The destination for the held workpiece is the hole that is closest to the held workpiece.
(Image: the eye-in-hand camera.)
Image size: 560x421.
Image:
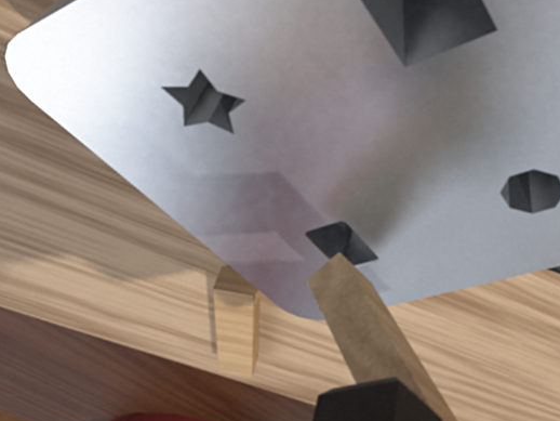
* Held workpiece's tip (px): (340, 282)
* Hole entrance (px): (342, 247)
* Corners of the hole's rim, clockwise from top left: (304, 233), (343, 221), (379, 260), (341, 270)
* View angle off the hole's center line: 54°
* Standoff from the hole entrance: 6.9 mm
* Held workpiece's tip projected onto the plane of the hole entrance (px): (346, 253)
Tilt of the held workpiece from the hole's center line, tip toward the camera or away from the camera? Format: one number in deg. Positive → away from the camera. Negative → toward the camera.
21
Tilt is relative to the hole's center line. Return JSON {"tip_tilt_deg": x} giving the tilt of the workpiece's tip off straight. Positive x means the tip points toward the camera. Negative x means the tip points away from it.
{"tip_tilt_deg": -21}
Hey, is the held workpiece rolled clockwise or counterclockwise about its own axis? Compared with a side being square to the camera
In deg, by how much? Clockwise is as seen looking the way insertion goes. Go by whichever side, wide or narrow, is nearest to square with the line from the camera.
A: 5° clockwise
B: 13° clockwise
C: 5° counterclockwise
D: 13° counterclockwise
D
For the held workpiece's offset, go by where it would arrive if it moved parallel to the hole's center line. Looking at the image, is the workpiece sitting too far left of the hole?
No
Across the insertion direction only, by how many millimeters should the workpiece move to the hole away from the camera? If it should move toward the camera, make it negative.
-2.1 mm
